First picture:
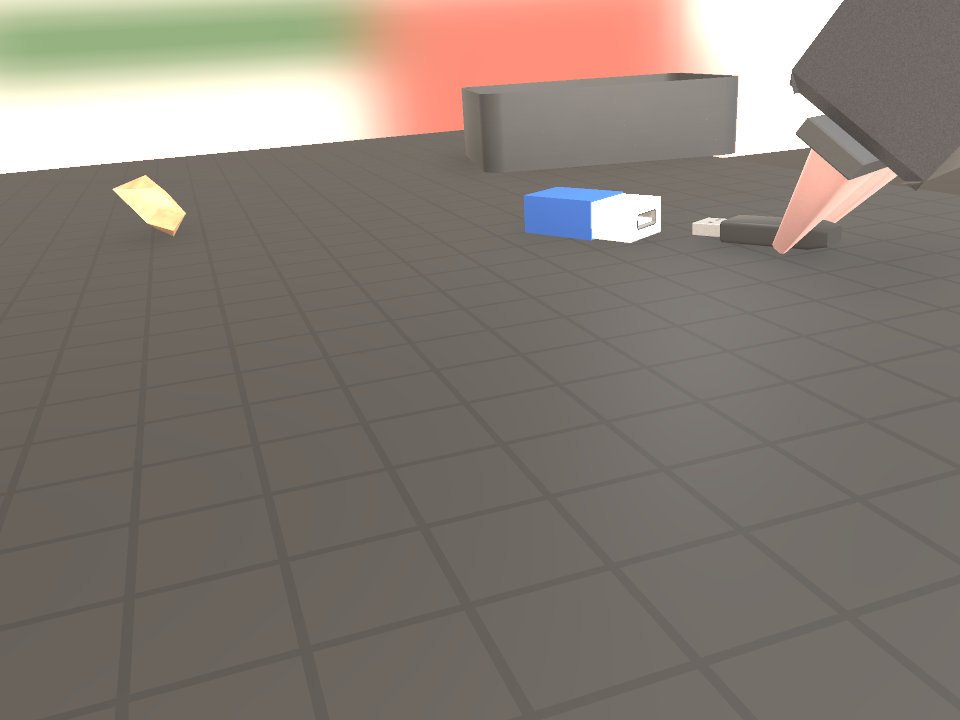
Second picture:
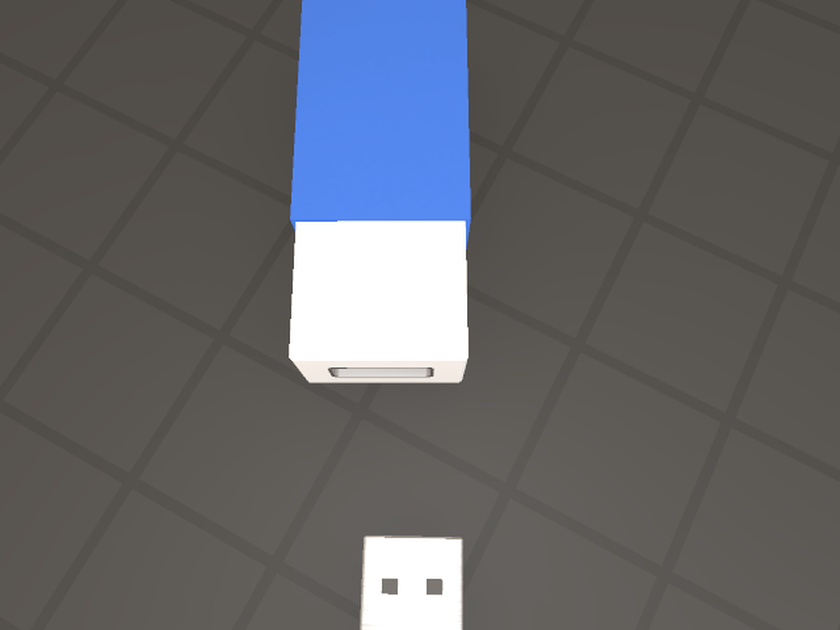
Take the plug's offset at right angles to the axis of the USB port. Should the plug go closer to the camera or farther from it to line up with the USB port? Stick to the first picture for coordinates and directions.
Closer

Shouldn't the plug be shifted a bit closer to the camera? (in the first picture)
Yes

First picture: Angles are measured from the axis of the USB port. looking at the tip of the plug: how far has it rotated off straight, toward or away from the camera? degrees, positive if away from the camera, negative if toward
+2°
